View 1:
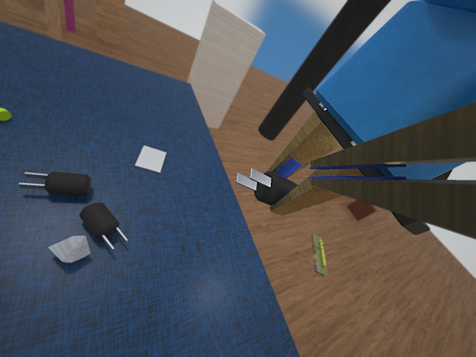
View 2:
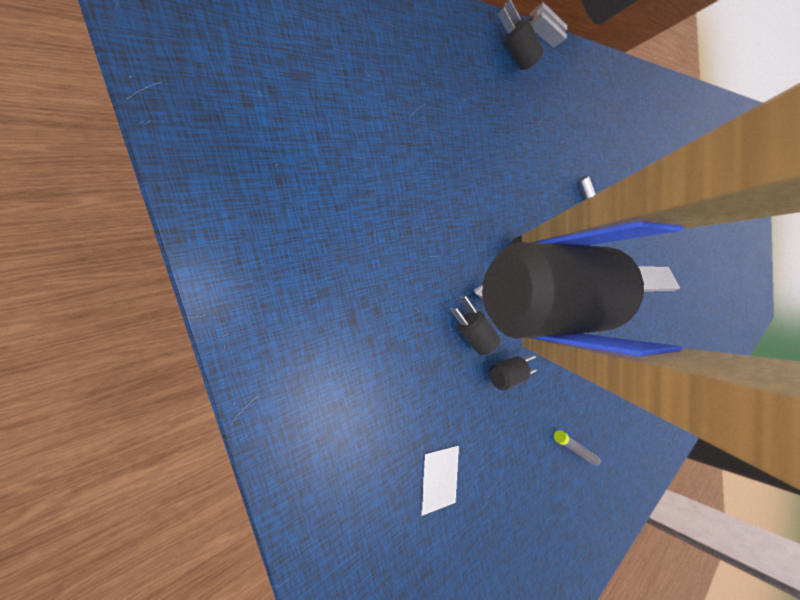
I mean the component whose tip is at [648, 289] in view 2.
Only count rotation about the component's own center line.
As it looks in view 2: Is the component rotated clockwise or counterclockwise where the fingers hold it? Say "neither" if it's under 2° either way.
Counterclockwise

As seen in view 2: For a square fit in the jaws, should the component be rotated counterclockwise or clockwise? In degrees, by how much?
24.4° clockwise
